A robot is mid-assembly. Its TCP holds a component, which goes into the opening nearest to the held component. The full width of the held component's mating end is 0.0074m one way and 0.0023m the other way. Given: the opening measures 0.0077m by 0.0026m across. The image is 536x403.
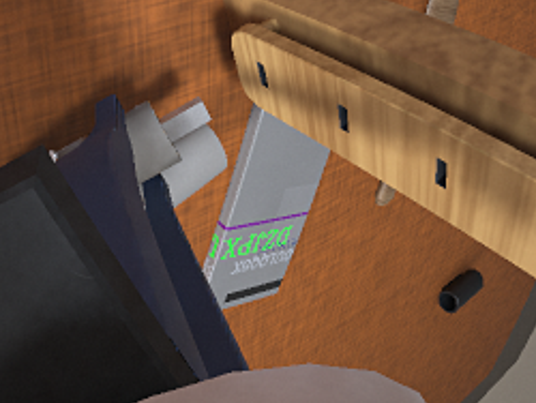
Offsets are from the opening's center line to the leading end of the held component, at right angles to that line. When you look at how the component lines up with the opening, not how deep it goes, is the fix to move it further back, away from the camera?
No
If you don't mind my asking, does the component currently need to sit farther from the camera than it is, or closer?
closer
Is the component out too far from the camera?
Yes
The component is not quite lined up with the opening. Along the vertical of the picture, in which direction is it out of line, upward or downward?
Upward
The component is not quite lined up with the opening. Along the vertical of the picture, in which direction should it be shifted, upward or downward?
Downward
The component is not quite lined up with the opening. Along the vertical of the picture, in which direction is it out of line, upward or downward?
Upward
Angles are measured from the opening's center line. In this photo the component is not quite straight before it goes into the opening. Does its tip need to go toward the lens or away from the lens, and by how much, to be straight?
Away from the lens, 19°
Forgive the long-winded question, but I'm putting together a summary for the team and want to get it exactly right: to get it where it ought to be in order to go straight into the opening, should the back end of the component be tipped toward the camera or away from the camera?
Toward
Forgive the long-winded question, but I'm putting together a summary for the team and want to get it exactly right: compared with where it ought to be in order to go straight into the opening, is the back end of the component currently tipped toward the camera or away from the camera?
Away
